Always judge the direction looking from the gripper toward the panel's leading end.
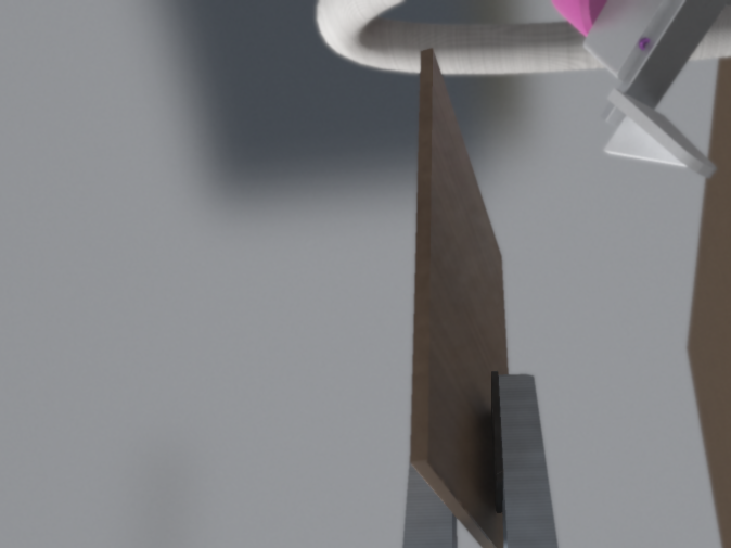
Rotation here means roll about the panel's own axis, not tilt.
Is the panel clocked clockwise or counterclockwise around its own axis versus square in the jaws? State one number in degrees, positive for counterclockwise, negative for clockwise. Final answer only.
13
